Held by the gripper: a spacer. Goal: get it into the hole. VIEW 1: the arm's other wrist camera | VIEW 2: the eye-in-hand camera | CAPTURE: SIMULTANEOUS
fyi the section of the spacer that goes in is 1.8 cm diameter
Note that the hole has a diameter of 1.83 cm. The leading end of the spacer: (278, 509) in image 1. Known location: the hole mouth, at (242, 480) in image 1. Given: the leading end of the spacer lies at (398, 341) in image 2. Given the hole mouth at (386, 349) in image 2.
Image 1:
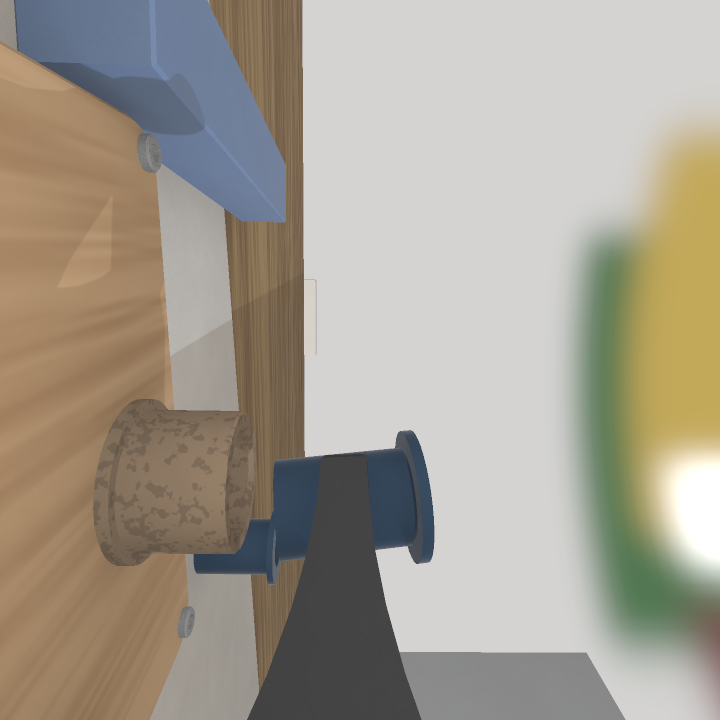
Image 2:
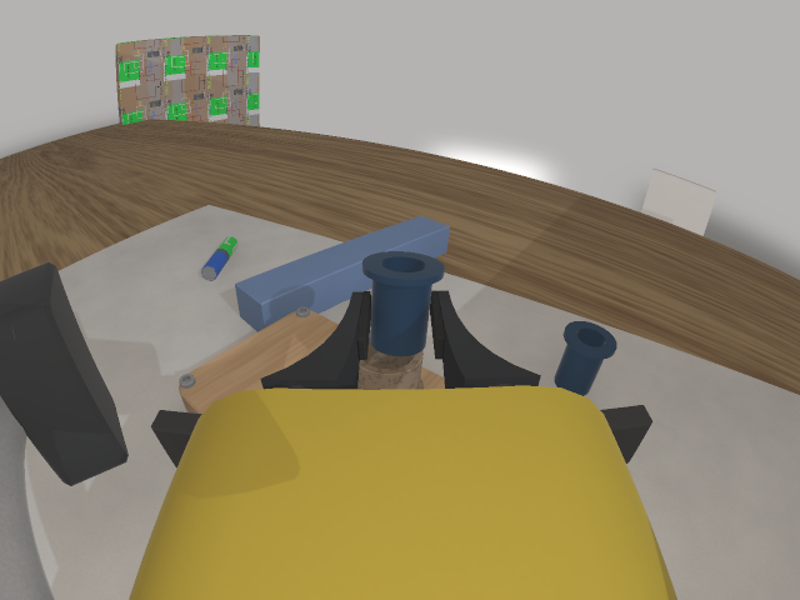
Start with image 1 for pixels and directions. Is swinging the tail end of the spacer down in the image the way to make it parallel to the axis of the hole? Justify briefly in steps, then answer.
Leading end at (278, 509)
20 mm back along its center line: (384, 497)
If it were straight, that would be at (386, 510)
The difference has a component of 12.6 px up in the image
At about 5.55 px/mm, that's 12.6 / 5.55 = 2.3 mm
Its tail end leans asin(2.3 / 20) = 7° that way, so its leading end points down in the image
Answer: Yes
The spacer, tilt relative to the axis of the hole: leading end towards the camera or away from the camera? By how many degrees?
3° towards
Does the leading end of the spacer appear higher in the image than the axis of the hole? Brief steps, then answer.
Leading end at (278, 509), hole at (242, 480)
Gap along the axis ≈ 6.8 mm
Pushed straight in, it lands at (242, 508)
Its miss has a component of 28.9 px down in the image
Scale that way ≈ 5.62 px/mm
Offset = 28.9 / 5.62 = 5.1 mm
Answer: No
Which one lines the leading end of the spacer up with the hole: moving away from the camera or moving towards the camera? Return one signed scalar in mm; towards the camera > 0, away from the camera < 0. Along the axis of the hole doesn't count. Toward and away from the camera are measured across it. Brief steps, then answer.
Image 1: leading end at (278, 509), hole at (242, 480)
Image 2: leading end at (398, 341), hole at (386, 349)
Let g be the gap along the axis, d the offset away from image 1's camera, and s the offset downward in image 1
s ≈ 5.1 mm
In image 1 it looks 6.9 mm out along the axis: 0.98 g + 0.21 d - 0.01 s = 6.9
In image 2 it looks 3.6 mm across the axis (right is positive): 0.9 d + 0.43 s = 3.6
Solving: g = 6.8 mm, d = 1.6 mm
Answer: 1.6
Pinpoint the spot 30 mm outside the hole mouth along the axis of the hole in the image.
(403, 481)
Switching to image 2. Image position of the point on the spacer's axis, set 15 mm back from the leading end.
(401, 299)
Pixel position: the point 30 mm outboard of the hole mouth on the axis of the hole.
(391, 270)
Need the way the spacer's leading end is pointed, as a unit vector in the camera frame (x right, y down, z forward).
[-0.06, 0.91, 0.42]
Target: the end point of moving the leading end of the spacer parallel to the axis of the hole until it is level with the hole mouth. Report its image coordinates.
(396, 357)
